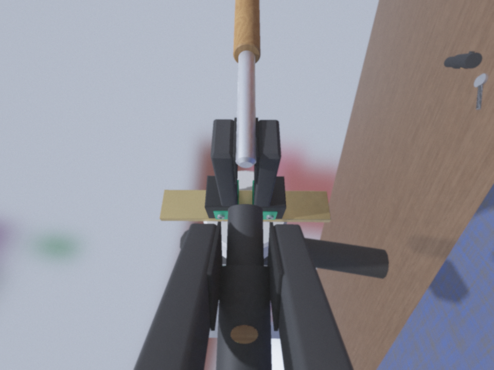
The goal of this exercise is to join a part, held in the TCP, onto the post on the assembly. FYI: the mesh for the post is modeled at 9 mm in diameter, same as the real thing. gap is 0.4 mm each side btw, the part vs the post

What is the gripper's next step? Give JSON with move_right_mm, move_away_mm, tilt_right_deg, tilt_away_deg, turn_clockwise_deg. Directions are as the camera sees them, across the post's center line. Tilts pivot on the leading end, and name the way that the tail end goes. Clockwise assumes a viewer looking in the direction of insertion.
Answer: {"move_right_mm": 0.0, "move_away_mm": 0.1, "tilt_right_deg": 0, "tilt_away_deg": 0, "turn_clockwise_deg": 0}
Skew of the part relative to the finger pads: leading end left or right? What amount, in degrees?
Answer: 0°
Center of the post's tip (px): [245, 164]
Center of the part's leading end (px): [245, 209]
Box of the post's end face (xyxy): [239, 161, 252, 167]
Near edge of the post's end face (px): [245, 161]
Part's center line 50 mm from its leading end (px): [244, 352]
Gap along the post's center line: 20.4 mm
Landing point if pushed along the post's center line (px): [245, 164]
